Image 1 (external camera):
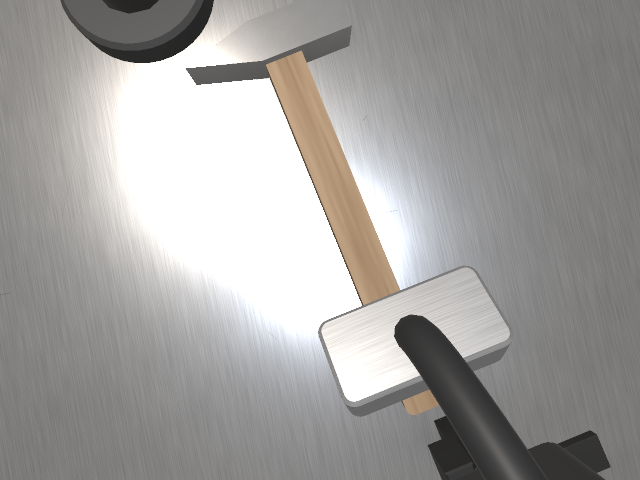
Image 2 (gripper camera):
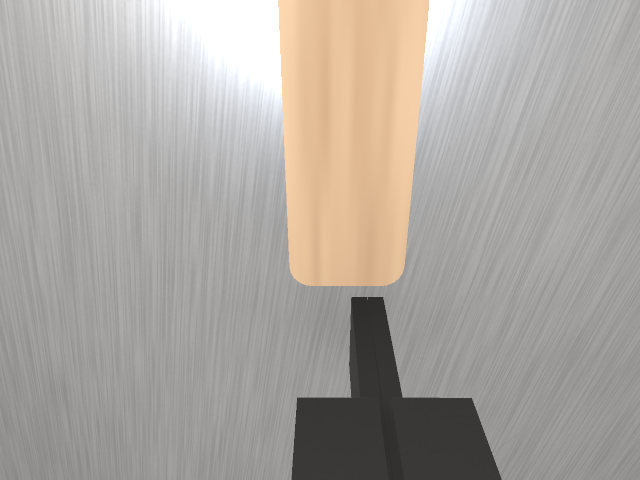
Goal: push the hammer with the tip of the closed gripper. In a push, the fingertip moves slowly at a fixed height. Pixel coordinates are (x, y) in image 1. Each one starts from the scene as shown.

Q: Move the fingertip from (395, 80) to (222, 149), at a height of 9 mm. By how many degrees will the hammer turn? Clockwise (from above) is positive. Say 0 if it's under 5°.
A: 58

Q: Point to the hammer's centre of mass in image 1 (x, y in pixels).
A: (291, 65)

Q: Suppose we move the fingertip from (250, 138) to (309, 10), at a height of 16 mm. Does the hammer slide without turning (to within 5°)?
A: Yes.

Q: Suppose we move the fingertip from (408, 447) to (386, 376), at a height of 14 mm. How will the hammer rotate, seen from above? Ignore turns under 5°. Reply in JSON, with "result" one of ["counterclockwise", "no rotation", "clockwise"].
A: {"result": "no rotation"}

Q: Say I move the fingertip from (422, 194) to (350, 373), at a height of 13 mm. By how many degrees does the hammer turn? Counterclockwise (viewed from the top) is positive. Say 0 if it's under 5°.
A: -14

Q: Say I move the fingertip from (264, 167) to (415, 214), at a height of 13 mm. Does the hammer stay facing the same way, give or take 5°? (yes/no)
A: no

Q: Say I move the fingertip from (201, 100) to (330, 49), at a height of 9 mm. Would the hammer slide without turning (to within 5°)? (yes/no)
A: yes

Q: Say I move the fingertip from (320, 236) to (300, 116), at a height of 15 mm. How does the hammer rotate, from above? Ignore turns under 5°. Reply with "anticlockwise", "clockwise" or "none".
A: anticlockwise

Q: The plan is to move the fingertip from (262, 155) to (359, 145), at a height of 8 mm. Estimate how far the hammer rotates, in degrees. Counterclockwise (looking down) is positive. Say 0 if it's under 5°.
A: 30

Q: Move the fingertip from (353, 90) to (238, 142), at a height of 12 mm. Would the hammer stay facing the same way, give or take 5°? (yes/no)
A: no
